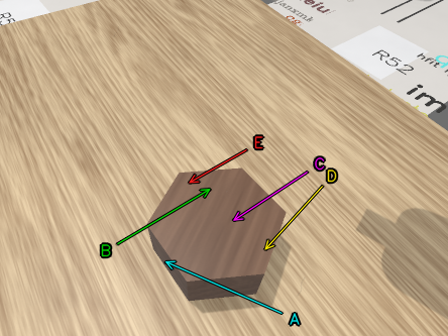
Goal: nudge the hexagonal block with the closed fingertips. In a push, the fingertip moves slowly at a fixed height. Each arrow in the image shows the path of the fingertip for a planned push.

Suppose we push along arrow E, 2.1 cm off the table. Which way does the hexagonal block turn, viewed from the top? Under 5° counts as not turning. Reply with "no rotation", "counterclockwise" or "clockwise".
counterclockwise
